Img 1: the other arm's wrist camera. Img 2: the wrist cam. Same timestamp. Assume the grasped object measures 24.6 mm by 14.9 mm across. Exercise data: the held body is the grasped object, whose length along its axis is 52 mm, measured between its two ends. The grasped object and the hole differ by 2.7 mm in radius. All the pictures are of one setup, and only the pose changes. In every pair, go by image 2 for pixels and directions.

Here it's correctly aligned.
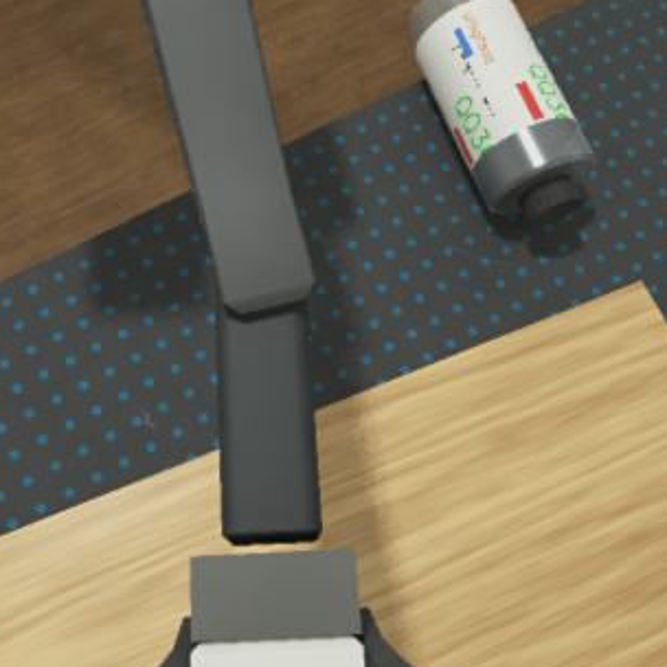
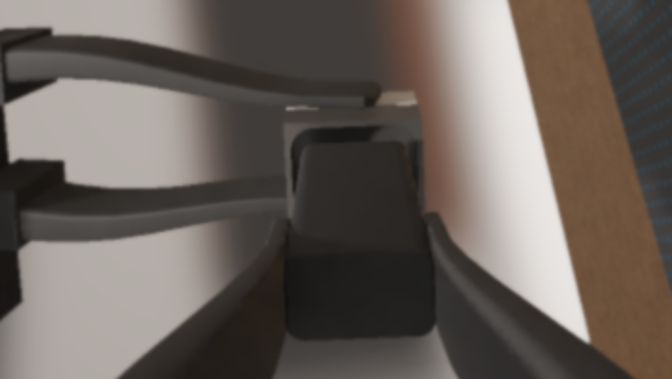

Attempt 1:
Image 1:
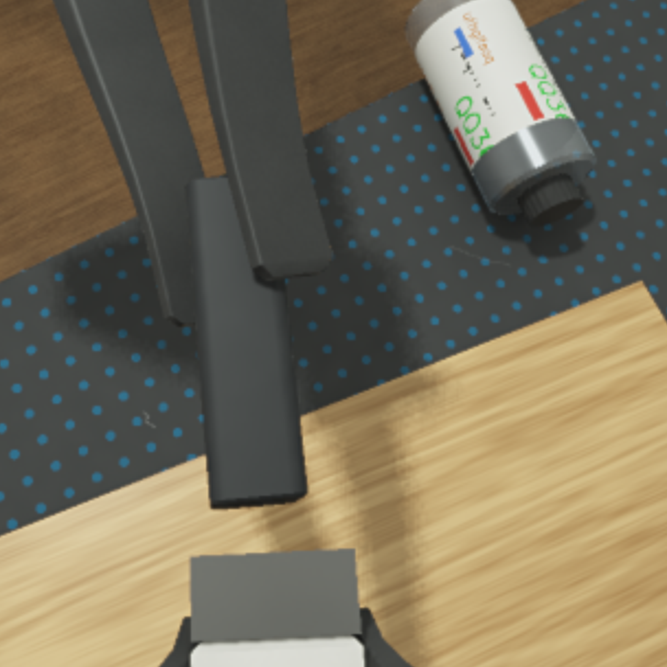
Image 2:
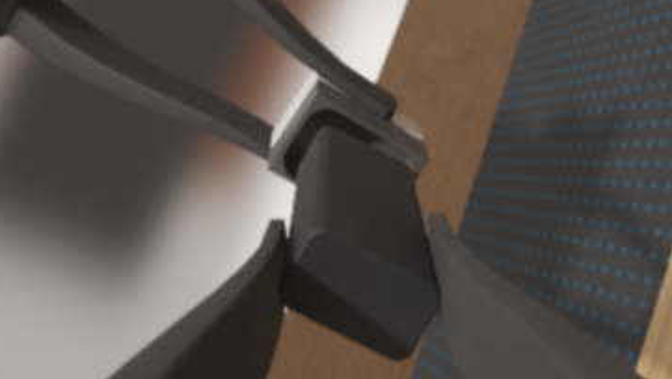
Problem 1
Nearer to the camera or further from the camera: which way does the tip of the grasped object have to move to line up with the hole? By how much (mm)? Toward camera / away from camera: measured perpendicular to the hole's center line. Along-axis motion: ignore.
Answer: further, 2.0 mm
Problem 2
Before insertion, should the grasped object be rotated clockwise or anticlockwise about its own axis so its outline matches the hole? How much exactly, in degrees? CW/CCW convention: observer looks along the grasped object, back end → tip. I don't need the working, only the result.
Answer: clockwise, 5°
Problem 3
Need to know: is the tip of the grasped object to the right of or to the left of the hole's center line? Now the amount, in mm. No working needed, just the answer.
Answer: right, 1.4 mm
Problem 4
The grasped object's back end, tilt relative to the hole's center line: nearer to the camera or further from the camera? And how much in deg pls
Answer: nearer, 4°
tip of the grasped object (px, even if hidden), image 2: (355, 172)
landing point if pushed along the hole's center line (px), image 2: (353, 156)
